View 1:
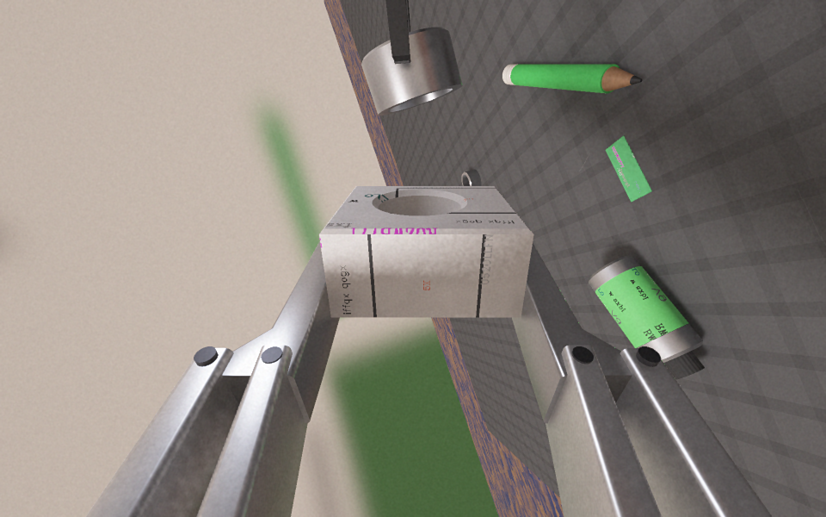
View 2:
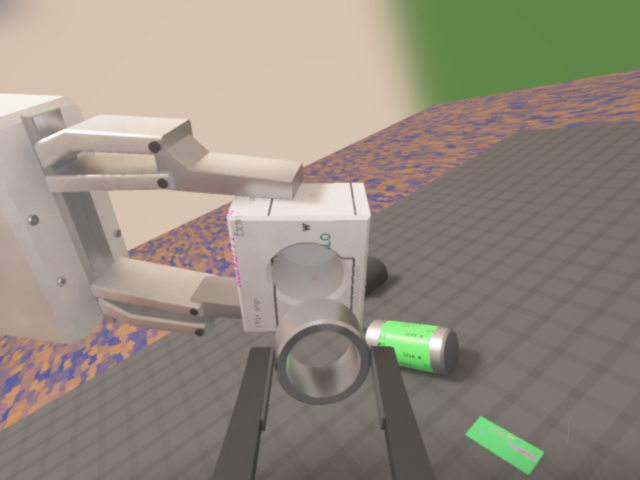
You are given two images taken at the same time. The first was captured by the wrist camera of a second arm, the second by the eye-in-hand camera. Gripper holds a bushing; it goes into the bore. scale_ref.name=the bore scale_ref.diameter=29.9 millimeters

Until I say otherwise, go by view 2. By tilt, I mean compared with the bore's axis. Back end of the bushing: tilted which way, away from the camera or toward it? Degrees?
Toward the camera, 17.8°
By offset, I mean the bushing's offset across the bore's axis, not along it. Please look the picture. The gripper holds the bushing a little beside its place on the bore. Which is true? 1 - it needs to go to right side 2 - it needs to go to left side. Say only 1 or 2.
2
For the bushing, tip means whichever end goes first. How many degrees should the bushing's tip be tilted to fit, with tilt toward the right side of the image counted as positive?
5.0°
